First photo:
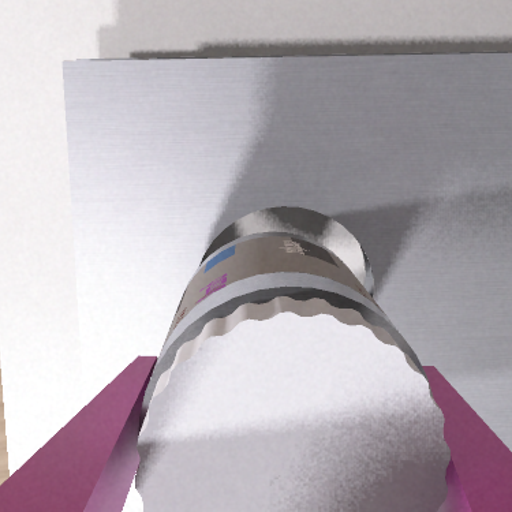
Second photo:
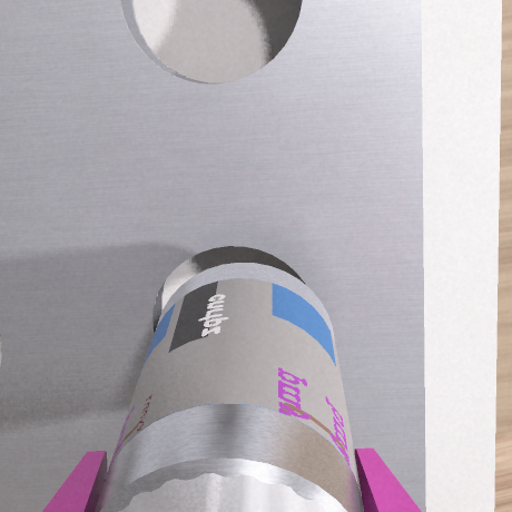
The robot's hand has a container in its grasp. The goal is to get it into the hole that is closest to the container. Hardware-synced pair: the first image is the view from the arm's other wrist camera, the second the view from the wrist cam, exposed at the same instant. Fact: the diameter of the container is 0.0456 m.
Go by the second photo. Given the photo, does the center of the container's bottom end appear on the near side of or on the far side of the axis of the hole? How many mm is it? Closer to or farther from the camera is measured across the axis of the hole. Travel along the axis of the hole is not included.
near side, 2.7 mm
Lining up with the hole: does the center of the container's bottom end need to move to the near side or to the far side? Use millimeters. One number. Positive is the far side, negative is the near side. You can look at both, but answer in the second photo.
+2.7
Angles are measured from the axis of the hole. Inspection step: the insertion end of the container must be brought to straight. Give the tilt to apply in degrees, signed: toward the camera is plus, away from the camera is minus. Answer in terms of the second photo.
-6°
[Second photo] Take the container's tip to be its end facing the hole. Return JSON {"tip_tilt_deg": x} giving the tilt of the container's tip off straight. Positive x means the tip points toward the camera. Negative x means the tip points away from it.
{"tip_tilt_deg": 6}
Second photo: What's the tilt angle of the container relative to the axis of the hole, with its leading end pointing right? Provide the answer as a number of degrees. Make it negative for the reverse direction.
-1
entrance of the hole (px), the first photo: (285, 295)
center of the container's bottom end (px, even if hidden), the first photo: (272, 324)
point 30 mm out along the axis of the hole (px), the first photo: (290, 333)
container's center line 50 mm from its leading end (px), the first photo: (281, 380)
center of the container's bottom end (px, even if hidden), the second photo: (245, 342)
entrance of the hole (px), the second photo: (234, 327)
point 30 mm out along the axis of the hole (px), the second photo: (228, 369)
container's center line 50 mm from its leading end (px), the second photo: (235, 461)
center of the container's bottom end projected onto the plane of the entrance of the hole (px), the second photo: (247, 319)
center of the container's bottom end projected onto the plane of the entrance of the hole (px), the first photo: (270, 303)
